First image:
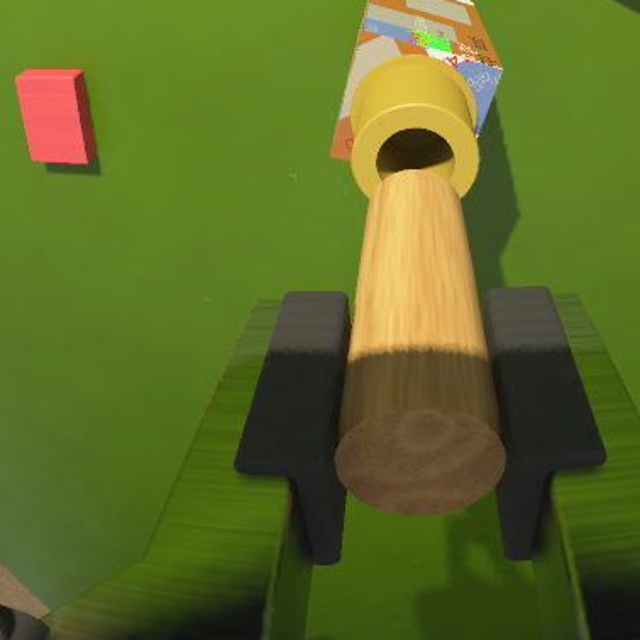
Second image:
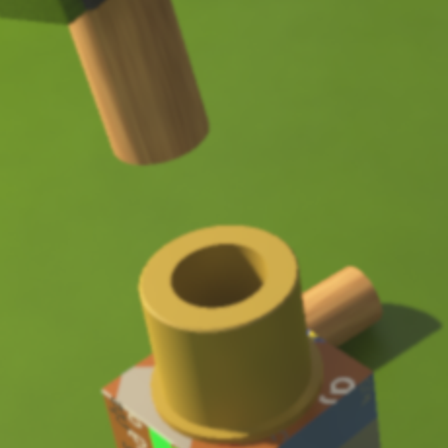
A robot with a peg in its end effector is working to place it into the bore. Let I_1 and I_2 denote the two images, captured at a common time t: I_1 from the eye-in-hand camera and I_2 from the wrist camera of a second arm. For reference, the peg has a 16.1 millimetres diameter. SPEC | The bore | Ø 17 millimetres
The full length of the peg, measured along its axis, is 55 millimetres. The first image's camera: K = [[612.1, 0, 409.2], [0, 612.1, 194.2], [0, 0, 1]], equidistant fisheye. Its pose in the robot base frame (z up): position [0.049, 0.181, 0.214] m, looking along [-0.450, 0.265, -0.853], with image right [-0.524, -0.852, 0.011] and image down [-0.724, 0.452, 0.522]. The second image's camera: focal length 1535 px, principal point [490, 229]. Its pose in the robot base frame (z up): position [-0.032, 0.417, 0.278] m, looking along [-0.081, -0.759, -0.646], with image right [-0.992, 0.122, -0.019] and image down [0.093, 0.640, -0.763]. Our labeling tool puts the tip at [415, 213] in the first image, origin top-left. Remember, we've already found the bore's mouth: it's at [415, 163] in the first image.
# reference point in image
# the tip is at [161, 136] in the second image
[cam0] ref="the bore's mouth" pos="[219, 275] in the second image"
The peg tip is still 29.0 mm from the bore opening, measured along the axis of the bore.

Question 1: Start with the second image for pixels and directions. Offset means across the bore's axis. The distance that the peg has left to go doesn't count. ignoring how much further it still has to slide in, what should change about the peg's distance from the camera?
make it closer
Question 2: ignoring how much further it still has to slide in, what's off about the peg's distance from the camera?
it's too far
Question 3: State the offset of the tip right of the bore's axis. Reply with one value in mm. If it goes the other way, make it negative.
-5.2
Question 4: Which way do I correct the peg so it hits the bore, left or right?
right
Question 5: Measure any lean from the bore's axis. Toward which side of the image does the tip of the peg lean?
Right
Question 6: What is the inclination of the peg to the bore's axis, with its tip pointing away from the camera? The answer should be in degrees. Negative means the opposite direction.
-4.5
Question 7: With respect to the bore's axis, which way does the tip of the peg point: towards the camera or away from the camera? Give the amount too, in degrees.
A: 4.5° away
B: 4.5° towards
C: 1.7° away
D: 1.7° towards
B
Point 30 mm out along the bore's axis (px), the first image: [418, 246]
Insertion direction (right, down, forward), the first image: [-0.01, -0.52, 0.85]
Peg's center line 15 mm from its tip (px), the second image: [135, 58]
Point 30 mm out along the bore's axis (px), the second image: [194, 138]
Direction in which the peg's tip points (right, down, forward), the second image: [0.14, 0.78, 0.60]
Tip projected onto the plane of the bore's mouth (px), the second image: [187, 268]
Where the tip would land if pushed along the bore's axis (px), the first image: [412, 137]
